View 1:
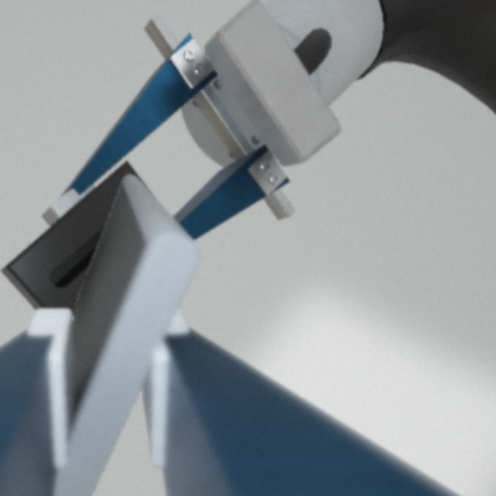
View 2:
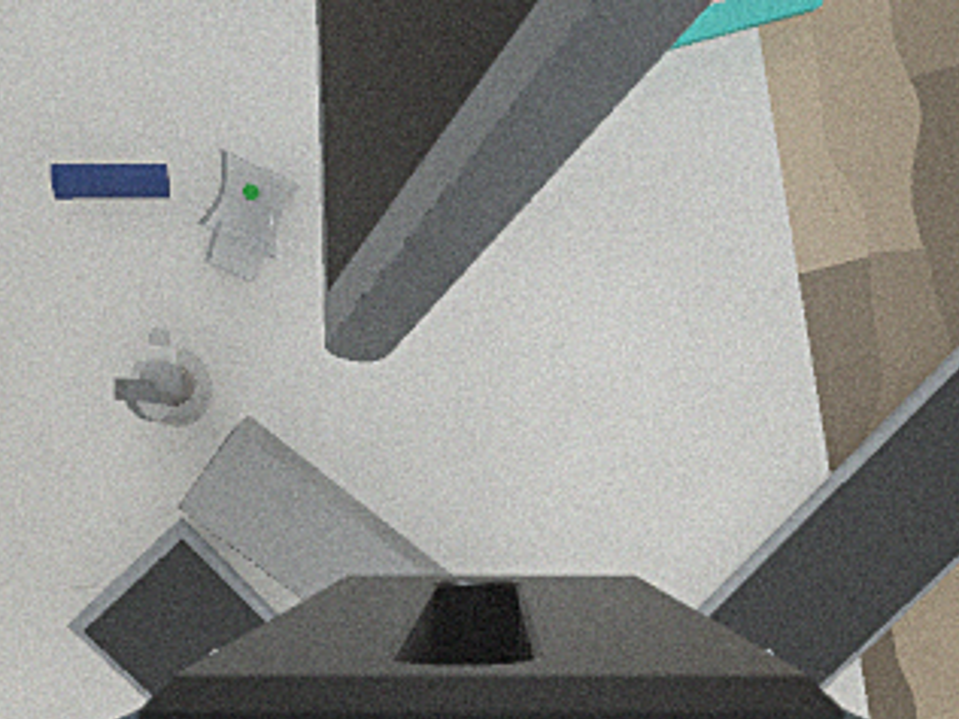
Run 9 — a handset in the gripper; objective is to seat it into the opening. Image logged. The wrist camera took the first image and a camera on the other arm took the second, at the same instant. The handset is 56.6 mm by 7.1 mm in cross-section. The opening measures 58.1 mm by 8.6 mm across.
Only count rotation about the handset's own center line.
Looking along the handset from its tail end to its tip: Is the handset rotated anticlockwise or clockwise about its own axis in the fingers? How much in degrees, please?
clockwise, 22°

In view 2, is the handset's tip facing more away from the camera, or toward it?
toward

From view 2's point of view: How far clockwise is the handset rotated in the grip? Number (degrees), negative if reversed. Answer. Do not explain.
-22

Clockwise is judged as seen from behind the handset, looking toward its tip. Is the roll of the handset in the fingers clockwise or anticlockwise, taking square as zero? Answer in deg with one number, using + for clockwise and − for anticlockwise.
22
